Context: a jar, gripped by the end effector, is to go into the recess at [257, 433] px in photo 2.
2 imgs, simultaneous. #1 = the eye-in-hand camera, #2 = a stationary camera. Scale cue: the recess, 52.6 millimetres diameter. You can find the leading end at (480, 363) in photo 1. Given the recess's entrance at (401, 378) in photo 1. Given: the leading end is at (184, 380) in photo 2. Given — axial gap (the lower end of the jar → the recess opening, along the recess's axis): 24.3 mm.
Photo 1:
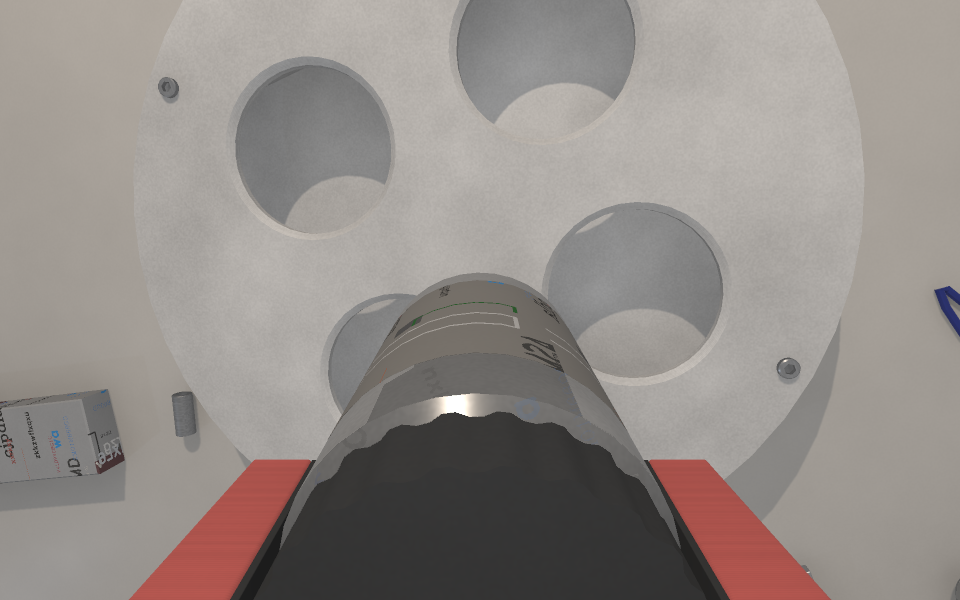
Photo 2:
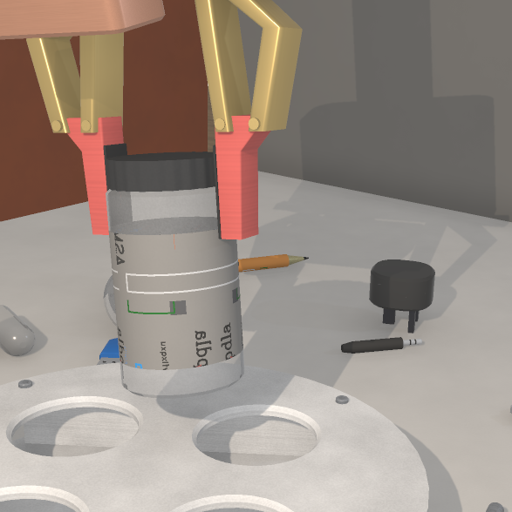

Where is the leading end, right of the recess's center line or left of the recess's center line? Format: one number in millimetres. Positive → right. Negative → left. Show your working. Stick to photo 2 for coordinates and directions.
Leading end at (184, 380), recess at (257, 433)
Gap along the axis ≈ 24.3 mm
Pushed straight in, it lands at (184, 430)
Its miss has a component of 73.1 px left
Scale that way ≈ 2.32 px/mm
Offset = 73.1 / 2.32 = 31.5 mm
=> -31.5
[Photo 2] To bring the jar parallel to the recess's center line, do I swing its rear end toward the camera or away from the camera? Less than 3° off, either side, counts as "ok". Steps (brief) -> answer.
Leading end at (184, 380)
50 mm back along its center line: (176, 267)
If it were straight, that would be at (184, 271)
The difference has a component of 5.2 px away from the camera
At about 0.76 px/mm, that's 5.2 / 0.76 = 6.8 mm
Its rear end leans asin(6.8 / 50) = 8° that way, so its leading end points toward the camera
=> toward
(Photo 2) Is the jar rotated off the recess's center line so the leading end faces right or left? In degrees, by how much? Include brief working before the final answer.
Leading end at (184, 380)
50 mm back along its center line: (176, 267)
If it were straight, that would be at (184, 271)
The difference has a component of 8.8 px left
At about 2.46 px/mm, that's 8.8 / 2.46 = 3.6 mm
Its rear end leans asin(3.6 / 50) = 4° that way, so its leading end points right
=> right, 4°
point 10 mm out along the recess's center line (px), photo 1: (393, 387)
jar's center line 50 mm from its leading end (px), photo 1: (480, 453)
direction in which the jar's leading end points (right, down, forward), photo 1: [0.00, -0.22, 0.97]
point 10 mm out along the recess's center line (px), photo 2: (257, 412)
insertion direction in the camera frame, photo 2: [-0.07, 0.95, 0.29]
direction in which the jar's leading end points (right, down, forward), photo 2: [0.03, 0.98, 0.18]
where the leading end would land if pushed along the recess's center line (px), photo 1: (490, 343)
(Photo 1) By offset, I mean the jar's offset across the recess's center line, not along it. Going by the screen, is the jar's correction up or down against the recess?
The correction is down on the screen.
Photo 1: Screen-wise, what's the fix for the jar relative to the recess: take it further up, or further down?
Take it further down on the screen.
